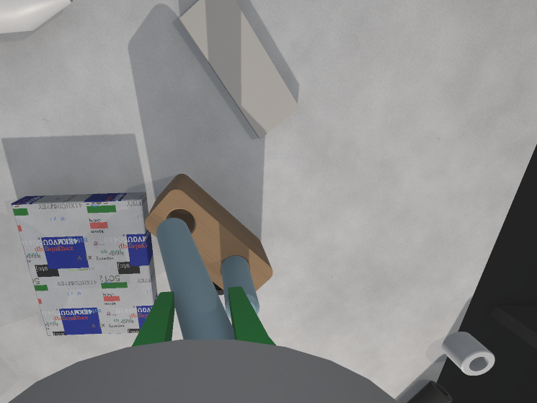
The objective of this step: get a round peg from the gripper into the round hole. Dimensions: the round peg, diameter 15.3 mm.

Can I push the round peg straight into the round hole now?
Not yet. Tilt the round peg's tail end 16 deg left and 5 deg closer to the camera, pivoting on its tip. Shift the round peg 3 mm right and 1 mm farther from the camera. Then guide it straight in.
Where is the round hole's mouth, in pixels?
(180, 223)
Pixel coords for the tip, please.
(171, 230)
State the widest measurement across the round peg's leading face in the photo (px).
24
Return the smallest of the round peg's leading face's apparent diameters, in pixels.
20
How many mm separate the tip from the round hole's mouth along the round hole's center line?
15 mm
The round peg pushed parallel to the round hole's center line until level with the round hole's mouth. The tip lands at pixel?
(174, 219)
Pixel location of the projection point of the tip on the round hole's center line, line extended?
(177, 234)
